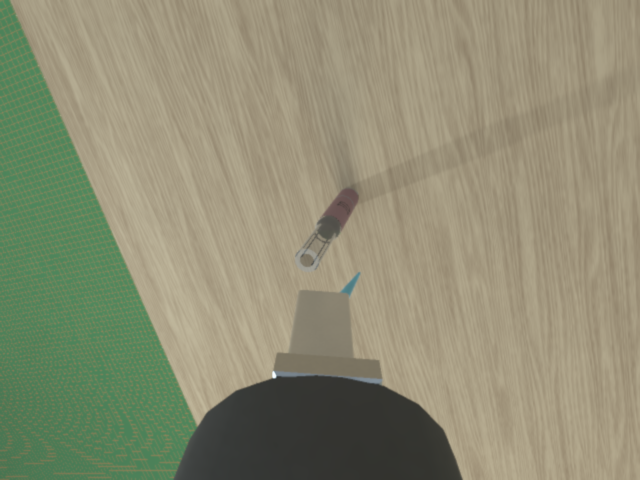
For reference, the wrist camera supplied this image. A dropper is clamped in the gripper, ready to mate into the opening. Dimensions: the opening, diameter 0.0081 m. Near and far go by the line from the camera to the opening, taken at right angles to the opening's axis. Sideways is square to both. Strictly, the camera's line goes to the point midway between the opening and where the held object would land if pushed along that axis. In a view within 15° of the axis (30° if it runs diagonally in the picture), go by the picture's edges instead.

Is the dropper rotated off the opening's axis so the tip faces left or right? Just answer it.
Right
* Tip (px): (359,273)
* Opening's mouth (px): (306,260)
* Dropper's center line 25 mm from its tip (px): (346,292)
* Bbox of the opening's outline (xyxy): [299, 253, 313, 267]
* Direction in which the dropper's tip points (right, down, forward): [0.33, -0.30, 0.89]
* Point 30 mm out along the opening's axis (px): (290,284)
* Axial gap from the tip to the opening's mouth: 3.8 mm
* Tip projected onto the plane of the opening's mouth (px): (360,270)
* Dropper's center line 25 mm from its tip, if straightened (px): (351,295)
